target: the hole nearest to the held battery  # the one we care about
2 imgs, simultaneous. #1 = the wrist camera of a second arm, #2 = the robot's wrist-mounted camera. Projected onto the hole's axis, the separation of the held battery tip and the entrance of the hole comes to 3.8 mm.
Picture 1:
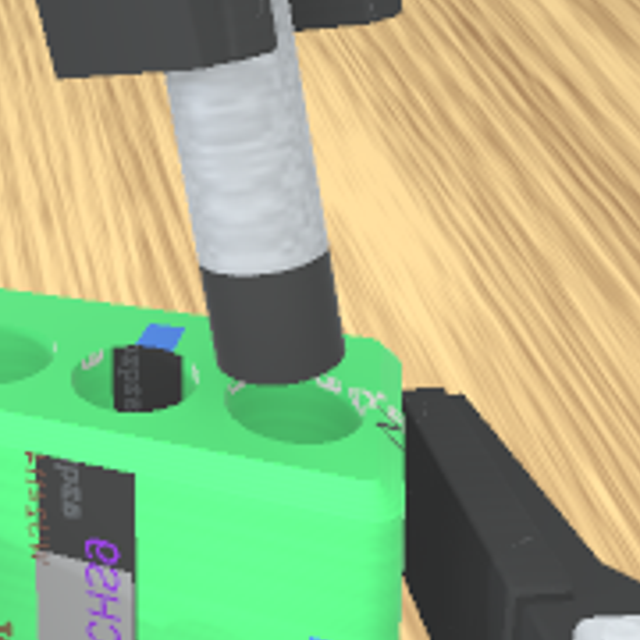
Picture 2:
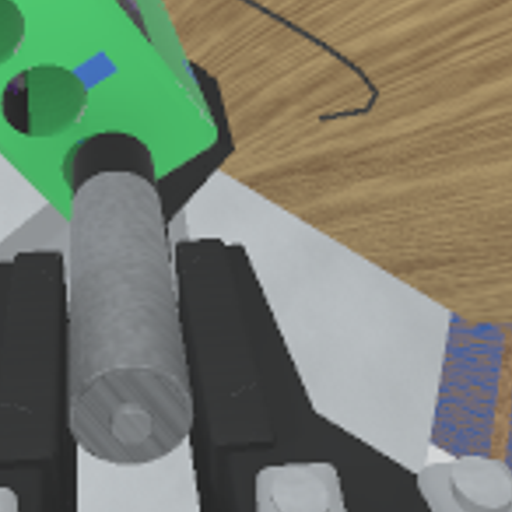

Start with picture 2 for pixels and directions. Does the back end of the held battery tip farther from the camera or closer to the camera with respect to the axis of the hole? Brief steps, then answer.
If it were straight, the held battery would be seen about 41° from end-on
It's seen about 33° from end-on
Its back end leans 41 - 33 = 8° closer to the camera, so its tip points farther from the camera
Final answer: closer

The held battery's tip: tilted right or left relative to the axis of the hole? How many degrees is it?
5° right

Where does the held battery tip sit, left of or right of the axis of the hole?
right

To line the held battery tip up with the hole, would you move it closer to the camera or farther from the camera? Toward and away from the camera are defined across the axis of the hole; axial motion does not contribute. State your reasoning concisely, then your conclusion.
Picture 2: tip at (112, 166), hole at (103, 166)
Picture 1: tip at (280, 355), hole at (293, 402)
Let g be the gap along the axis, d the offset away from picture 2's camera, and s the offset to the right in picture 2
s ≈ 1.6 mm
In picture 2 it looks 0.5 mm out along the axis: 0.66 g + 0.75 d - 0.01 s = 0.5
In picture 1 it looks 4.7 mm out along the axis: 0.86 g - 0.26 d + 0.43 s = 4.7
Solving: g = 3.8 mm, d = -2.7 mm
Final answer: farther
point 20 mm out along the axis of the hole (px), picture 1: (295, 224)
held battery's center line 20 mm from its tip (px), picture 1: (250, 182)
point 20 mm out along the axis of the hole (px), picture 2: (120, 251)
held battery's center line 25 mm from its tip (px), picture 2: (120, 265)
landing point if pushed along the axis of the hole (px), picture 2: (109, 152)
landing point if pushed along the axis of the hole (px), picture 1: (279, 387)

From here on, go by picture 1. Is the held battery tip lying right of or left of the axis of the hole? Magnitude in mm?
1.4 mm left

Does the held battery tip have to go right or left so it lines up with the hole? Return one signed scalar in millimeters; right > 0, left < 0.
1.4

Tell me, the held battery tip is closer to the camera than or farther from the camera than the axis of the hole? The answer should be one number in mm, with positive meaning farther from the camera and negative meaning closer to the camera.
2.8

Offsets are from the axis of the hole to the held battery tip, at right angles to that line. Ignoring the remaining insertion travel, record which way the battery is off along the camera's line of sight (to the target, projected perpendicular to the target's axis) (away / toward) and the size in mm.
Away, 2.8 mm

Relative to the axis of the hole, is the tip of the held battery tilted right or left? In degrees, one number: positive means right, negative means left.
10
